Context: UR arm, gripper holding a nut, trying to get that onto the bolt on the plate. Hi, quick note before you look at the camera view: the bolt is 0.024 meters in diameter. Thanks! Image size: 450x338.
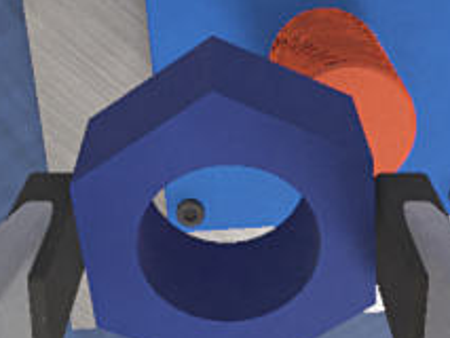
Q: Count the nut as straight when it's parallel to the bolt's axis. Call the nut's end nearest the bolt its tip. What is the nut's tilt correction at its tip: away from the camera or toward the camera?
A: The tip needs 6° away from the camera.
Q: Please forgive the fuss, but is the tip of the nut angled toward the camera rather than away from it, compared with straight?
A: Yes
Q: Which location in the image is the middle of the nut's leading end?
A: (226, 173)
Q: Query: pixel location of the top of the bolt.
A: (348, 129)
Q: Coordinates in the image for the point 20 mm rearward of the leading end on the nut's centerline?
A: (228, 245)
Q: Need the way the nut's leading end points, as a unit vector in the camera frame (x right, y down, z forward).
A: [-0.01, -0.45, 0.89]
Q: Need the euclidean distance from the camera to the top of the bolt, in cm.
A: 15.7 cm
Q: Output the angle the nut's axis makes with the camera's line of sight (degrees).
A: 28°
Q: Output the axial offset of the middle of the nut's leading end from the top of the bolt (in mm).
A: 18 mm
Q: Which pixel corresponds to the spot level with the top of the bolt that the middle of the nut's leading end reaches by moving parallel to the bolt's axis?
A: (226, 133)
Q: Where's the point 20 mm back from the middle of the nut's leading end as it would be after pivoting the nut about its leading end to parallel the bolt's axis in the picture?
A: (226, 232)
